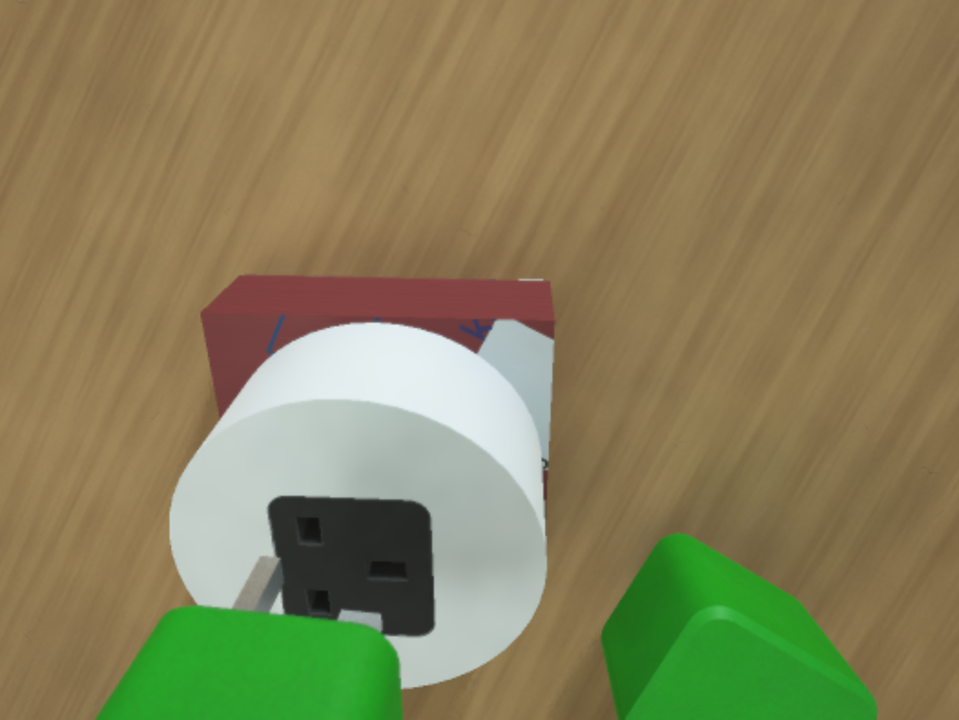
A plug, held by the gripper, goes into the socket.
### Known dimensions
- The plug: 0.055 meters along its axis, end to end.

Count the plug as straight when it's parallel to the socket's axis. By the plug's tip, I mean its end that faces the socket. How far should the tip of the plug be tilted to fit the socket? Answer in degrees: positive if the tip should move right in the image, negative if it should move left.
-3°
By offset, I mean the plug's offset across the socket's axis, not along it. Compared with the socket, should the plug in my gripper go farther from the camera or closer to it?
It should go farther from the camera.
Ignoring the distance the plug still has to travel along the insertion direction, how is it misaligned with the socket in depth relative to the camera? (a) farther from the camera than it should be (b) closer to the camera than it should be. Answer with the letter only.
b
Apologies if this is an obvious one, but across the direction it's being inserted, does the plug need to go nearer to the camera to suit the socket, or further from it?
further
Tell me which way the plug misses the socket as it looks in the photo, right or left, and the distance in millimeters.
Left, 3 millimeters
